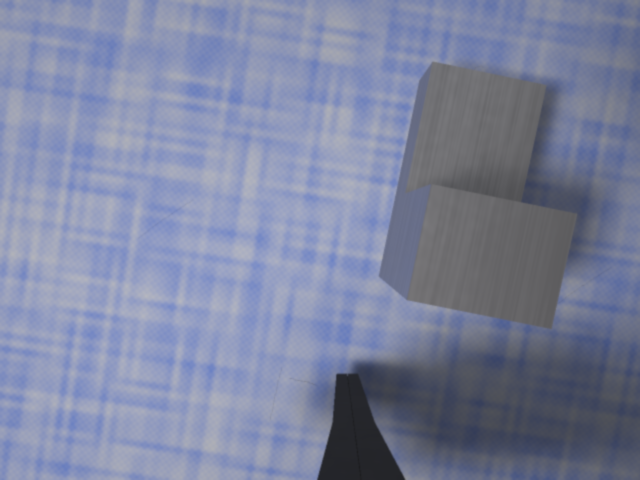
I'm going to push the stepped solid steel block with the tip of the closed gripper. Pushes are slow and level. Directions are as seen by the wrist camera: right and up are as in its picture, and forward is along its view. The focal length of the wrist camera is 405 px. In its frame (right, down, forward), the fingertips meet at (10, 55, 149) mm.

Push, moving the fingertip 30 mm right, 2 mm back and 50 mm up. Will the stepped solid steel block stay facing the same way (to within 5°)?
Yes.
